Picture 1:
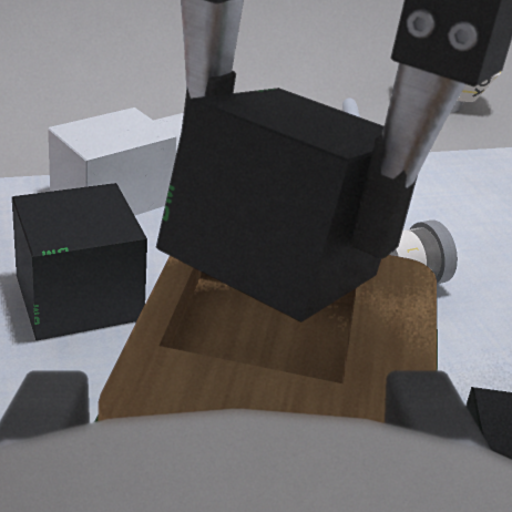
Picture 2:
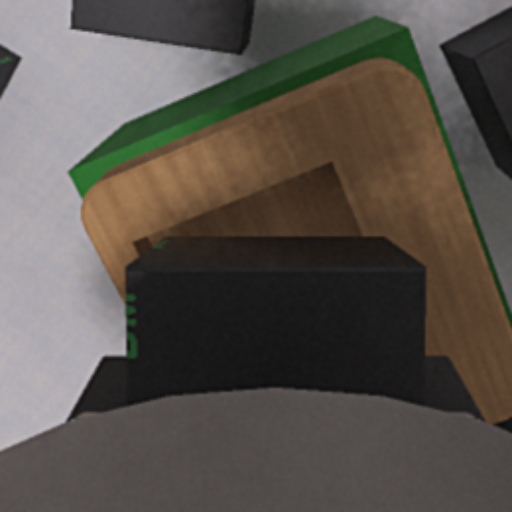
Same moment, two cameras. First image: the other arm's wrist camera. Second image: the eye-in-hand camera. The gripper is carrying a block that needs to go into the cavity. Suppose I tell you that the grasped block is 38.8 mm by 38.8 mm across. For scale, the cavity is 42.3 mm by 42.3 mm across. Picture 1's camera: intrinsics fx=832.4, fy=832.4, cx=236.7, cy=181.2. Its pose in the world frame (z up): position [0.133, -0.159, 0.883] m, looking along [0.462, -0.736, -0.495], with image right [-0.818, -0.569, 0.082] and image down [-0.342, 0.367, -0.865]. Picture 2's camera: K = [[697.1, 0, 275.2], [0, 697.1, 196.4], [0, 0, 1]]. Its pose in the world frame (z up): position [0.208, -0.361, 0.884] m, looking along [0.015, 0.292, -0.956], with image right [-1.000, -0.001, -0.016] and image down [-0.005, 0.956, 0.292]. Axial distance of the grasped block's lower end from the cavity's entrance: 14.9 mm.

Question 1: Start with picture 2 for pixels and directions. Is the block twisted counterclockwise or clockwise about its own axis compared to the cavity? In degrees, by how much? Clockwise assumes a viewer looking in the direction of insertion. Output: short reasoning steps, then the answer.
Across its leading end, its midline runs from (171, 342) to (379, 342)
Matched to the cavity, that would run from (179, 382) to (372, 302)
So it's rolled about 23° clockwise
So: Clockwise, 23 degrees

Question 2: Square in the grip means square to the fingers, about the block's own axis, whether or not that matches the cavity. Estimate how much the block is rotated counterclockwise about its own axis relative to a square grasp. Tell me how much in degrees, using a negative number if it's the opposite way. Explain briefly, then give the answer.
Across its leading end, its midline runs from (171, 342) to (379, 342)
Square in the fingers, that would run from (171, 342) to (379, 342)
So it's rolled about 0°
So: 0

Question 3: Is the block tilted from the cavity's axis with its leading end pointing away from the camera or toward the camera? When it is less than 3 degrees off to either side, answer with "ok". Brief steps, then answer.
If it were straight, the block would be seen about 29° from end-on
It's seen about 15° from end-on
Its tail end leans 29 - 15 = 14° toward the camera, so its leading end points away from the camera
So: Away

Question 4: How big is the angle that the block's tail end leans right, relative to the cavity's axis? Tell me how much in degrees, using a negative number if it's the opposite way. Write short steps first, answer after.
Leading end at (275, 342)
20 mm back along its center line: (275, 377)
If it were straight, that would be at (273, 406)
The difference has a component of 0.9 px right
At about 6.54 px/mm, that's 0.9 / 6.54 = 0.1 mm
Its tail end leans asin(0.1 / 20) = 0° that way
So: 0

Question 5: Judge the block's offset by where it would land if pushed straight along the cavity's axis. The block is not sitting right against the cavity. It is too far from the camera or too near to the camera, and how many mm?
Too far from the camera, by 2.3 mm.
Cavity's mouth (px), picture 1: (266, 307)
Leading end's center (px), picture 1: (269, 263)
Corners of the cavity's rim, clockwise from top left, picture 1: (203, 245), (358, 275), (343, 383), (158, 345)
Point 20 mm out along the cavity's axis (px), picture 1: (274, 240)
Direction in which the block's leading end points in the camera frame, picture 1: [-0.23, 0.92, 0.31]
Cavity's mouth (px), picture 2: (273, 295)
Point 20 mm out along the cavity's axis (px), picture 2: (270, 344)
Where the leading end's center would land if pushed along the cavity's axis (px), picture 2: (276, 306)
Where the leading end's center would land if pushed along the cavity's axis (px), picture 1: (263, 313)

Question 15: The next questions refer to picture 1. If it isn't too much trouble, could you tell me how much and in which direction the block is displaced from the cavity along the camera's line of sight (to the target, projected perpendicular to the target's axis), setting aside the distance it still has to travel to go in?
2.4 mm toward the camera

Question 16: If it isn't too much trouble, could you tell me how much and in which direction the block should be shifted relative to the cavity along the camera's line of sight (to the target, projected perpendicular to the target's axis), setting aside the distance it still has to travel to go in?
2.4 mm away from the camera
